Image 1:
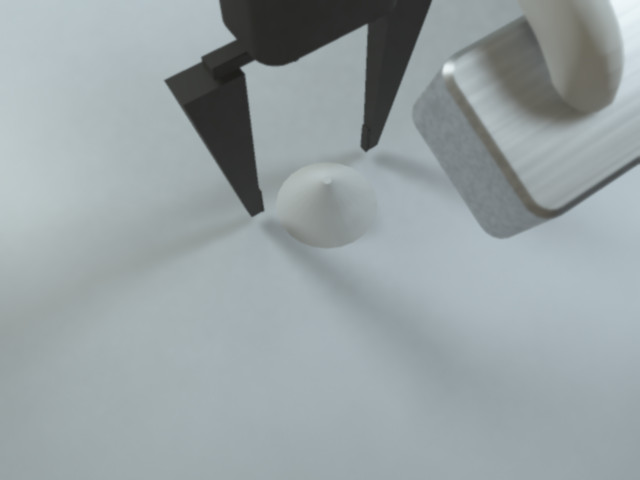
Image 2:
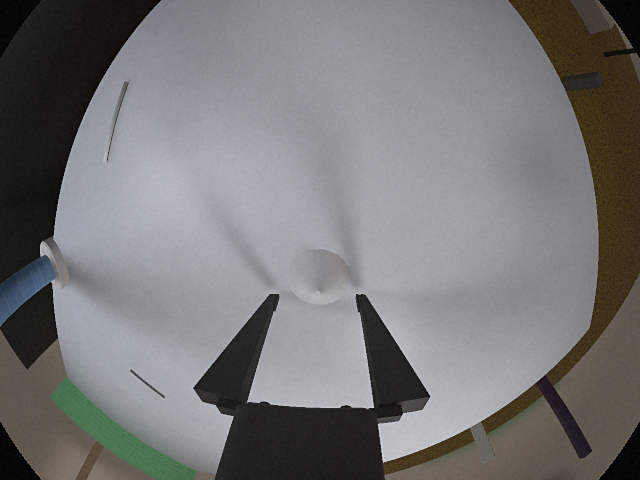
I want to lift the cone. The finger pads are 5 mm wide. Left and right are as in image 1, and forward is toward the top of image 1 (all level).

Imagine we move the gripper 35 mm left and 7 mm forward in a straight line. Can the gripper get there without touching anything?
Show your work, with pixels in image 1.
Path of the gripper's tip: (313, 178) to (246, 167)
Height above the table: 6 mm to 6 mm
Nothing is in the way.
Answer: Yes
